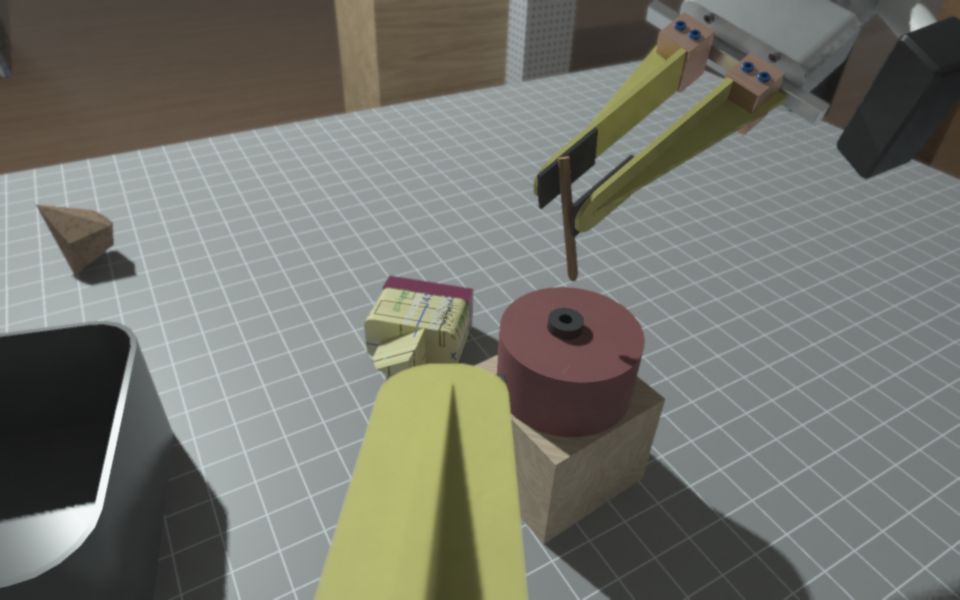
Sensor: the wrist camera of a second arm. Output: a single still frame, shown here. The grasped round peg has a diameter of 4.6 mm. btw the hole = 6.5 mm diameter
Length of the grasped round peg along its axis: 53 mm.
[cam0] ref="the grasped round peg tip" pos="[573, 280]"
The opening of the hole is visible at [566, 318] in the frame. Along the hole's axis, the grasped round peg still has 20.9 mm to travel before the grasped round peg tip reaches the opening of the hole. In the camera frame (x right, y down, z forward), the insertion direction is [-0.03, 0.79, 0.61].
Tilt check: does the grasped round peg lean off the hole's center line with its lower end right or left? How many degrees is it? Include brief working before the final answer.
Lower end at [573, 280]
50 mm back along its center line: [563, 164]
If it were straight, that would be at [588, 174]
The difference has a component of 26.3 px left
At about 2.59 px/mm, that's 26.3 / 2.59 = 10.2 mm
Its top leans asin(10.2 / 50) = 12° that way, so its lower end points right
Final answer: 12° right

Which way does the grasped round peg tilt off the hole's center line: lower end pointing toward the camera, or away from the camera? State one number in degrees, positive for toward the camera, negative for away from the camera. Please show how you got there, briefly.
If it were straight, the grasped round peg would be seen about 54° from end-on
It's seen about 67° from end-on
Its top leans 67 - 54 = 13° away from the camera, so its lower end points toward the camera
Final answer: +13

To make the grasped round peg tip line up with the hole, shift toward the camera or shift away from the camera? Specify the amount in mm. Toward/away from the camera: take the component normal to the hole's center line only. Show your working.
Lower end at [573, 280], hole at [566, 318]
Gap along the axis ≈ 20.9 mm
Pushed straight in, it lands at [567, 317]
Its miss has a component of 1.5 px away from the camera
Scale that way ≈ 1.41 px/mm
Offset = 1.5 / 1.41 = 1.1 mm
Final answer: 1.1 mm toward

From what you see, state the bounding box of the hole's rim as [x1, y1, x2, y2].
[558, 314, 573, 323]

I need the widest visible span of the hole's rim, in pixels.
15

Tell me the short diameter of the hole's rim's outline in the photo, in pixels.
9

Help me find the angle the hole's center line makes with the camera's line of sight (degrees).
51

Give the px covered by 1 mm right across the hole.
2.3

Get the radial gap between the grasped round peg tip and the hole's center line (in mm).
1.3
